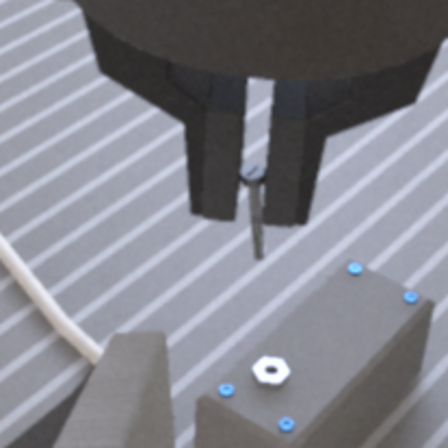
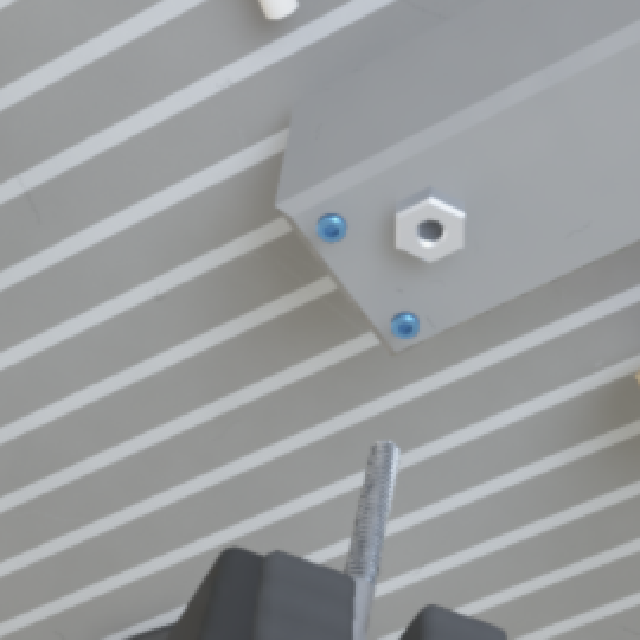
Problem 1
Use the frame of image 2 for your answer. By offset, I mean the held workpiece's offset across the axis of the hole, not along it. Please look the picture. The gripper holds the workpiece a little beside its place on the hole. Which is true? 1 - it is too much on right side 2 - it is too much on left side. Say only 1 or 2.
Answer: 2
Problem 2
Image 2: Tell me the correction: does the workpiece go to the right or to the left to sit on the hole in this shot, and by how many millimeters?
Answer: To the right, 5.1 millimeters
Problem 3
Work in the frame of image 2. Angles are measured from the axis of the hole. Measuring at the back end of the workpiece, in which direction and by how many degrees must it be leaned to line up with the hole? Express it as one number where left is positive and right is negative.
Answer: -8°
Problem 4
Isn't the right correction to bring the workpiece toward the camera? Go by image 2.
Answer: No
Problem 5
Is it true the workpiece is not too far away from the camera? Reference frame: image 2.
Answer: Yes
